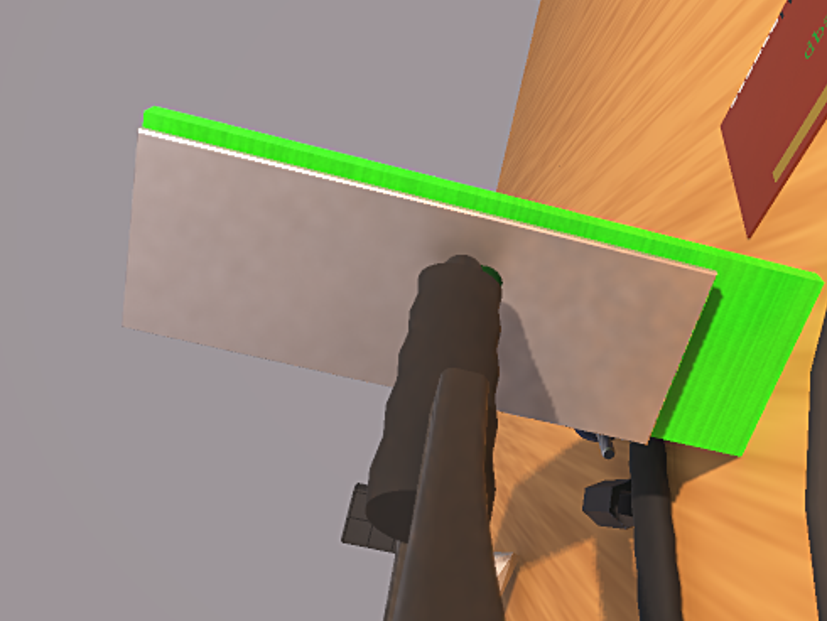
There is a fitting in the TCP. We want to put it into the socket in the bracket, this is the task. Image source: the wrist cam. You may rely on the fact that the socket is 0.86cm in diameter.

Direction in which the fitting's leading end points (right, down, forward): [0.01, -0.41, 0.91]
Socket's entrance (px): (481, 284)
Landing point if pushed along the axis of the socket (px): (462, 270)

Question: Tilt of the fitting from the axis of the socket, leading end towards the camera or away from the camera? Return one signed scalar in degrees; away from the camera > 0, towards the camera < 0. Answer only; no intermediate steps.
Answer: -2.2

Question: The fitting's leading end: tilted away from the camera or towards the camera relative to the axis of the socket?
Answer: Towards

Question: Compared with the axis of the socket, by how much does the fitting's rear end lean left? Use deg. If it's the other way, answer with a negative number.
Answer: 0.1
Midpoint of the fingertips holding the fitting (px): (444, 443)
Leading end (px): (462, 271)

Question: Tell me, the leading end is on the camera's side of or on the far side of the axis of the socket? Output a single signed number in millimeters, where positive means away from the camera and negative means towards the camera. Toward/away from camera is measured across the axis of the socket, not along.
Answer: -3

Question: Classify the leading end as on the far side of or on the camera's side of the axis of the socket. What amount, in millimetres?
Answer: Camera's side, 3 mm
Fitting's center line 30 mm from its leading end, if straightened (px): (450, 354)
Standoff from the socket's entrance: 1 mm
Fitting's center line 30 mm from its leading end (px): (449, 360)
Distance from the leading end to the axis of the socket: 5 mm
